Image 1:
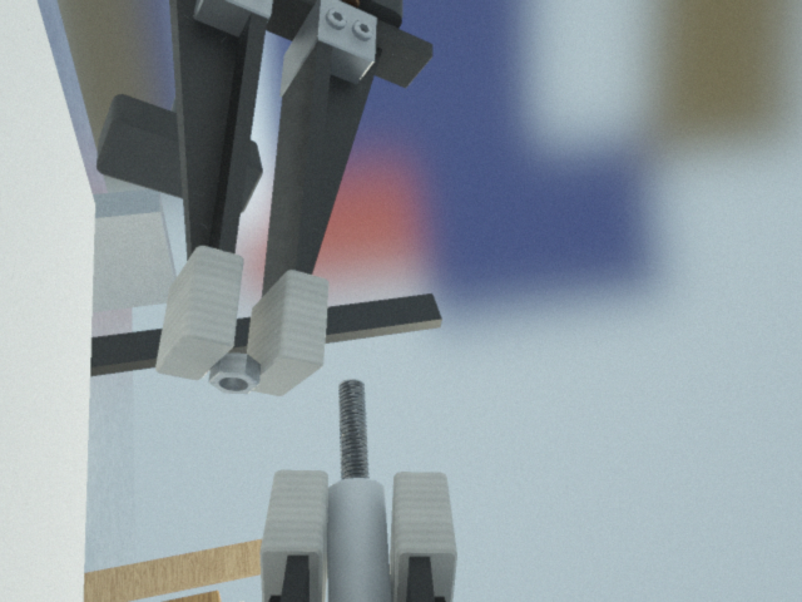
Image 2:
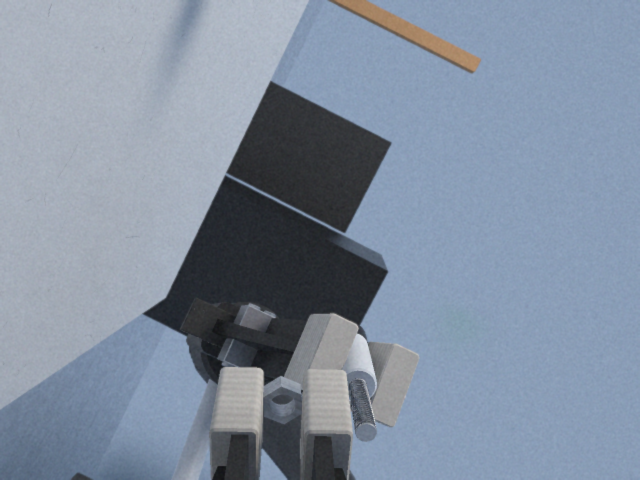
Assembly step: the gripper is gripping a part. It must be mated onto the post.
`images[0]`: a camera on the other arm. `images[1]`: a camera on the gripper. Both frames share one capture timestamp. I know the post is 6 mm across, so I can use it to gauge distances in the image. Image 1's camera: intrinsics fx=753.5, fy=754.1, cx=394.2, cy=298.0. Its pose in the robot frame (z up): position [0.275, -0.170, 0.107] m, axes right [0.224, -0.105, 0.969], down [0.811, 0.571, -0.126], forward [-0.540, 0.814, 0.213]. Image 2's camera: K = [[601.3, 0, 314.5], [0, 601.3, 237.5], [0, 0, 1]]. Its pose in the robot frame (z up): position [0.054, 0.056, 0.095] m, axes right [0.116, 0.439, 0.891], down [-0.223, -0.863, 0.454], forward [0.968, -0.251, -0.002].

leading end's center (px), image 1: (233, 384)
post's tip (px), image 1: (351, 384)
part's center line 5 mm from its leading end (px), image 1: (236, 364)
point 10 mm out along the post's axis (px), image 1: (350, 345)
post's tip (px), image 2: (366, 432)
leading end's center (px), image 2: (282, 393)
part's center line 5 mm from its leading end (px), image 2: (282, 405)
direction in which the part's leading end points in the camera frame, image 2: [-0.08, -0.33, 0.94]
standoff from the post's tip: 1 mm
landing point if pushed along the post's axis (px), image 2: (282, 390)
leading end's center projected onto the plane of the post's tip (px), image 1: (233, 390)

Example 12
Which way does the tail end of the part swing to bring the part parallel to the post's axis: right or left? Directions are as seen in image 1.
left

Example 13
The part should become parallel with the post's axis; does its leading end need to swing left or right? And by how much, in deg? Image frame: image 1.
right, 4 degrees

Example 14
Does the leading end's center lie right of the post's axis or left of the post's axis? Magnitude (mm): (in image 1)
left, 26 mm

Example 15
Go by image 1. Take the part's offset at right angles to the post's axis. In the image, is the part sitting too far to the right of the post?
No

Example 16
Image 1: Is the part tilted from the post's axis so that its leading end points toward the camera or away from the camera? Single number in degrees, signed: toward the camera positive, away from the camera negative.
-1
